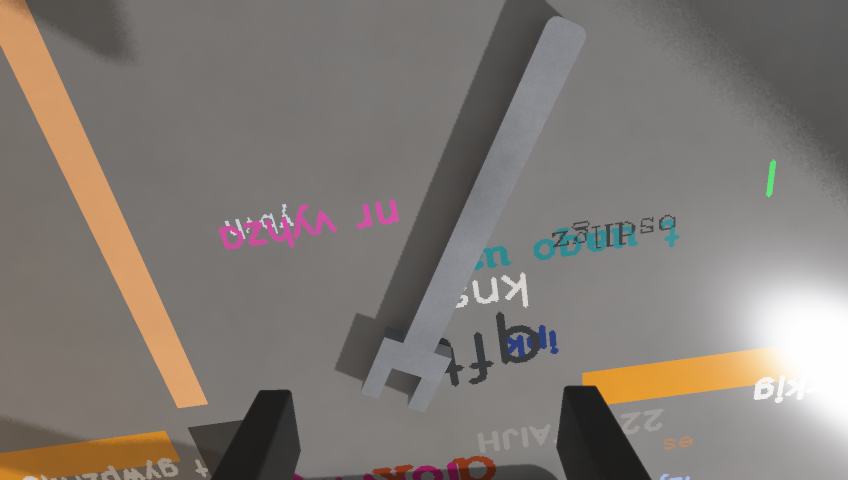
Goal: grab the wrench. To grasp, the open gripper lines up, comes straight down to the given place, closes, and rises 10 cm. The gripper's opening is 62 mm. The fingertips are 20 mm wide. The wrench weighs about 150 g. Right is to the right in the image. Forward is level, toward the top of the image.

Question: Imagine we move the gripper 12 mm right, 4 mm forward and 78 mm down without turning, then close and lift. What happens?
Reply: It's held firmly, and lifts cleanly.

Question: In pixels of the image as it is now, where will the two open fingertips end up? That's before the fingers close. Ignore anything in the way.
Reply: (376, 261) and (538, 258)

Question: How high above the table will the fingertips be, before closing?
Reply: 5 mm

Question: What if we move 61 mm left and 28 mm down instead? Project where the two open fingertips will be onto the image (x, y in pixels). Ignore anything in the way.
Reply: (110, 349) and (323, 346)
